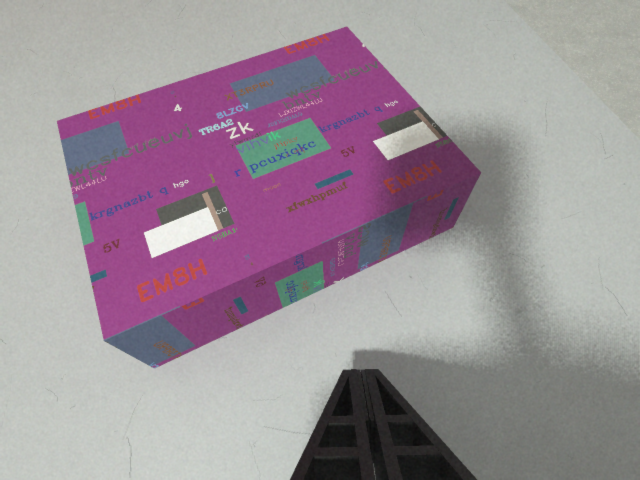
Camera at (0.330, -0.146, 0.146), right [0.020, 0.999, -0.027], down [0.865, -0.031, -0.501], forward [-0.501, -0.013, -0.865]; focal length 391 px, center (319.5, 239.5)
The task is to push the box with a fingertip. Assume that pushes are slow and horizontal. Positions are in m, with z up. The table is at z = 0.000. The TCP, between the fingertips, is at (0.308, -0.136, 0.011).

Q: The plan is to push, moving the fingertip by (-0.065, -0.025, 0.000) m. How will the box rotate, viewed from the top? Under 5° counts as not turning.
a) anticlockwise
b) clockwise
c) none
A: c
